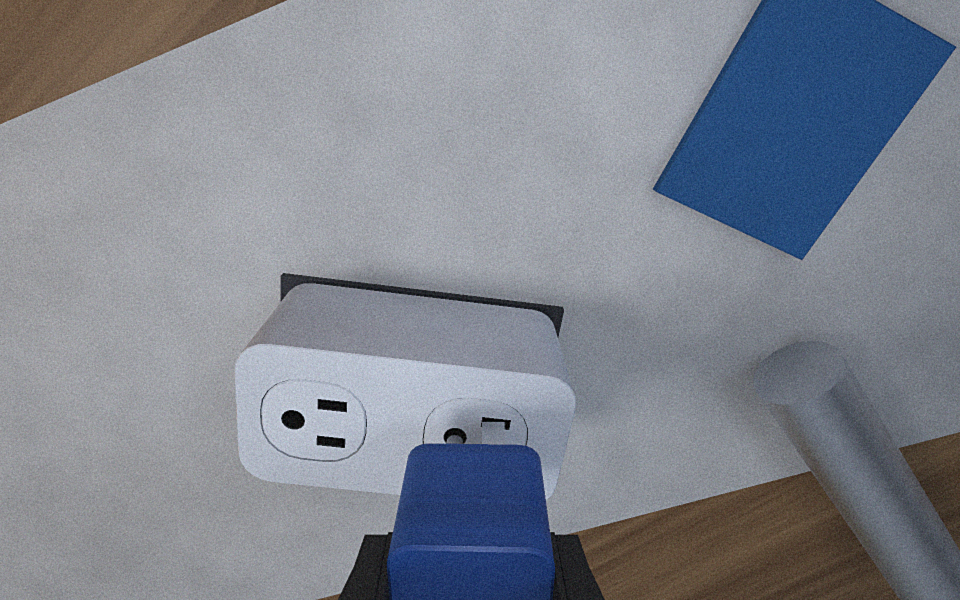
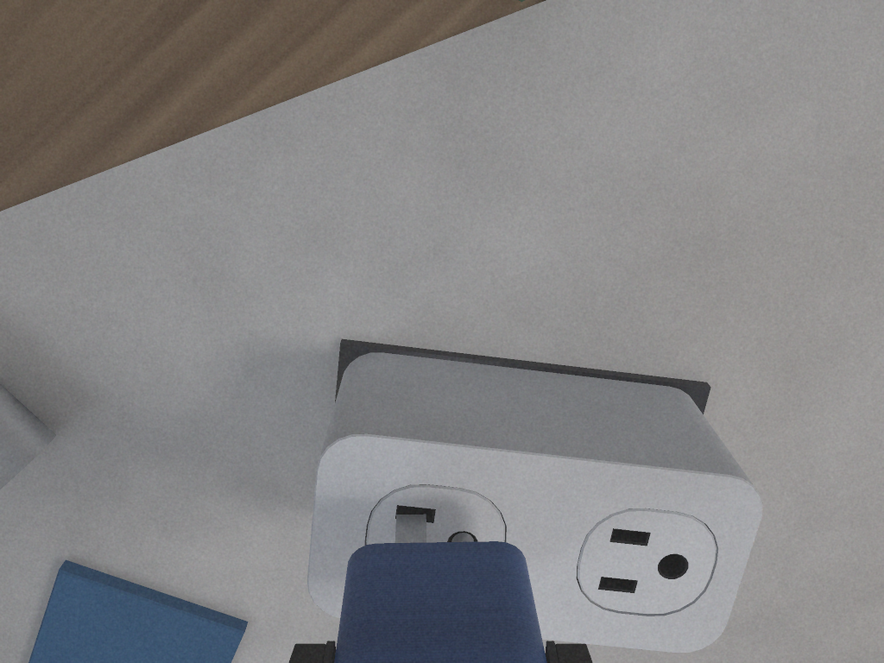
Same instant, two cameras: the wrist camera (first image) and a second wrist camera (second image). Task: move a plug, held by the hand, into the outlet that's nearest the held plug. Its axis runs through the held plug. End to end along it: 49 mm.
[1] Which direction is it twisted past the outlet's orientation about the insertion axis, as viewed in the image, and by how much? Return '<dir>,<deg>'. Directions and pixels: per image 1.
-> counterclockwise,7
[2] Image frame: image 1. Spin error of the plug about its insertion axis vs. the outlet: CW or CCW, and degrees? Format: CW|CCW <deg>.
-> CCW 7
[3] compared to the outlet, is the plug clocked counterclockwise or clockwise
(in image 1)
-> counterclockwise
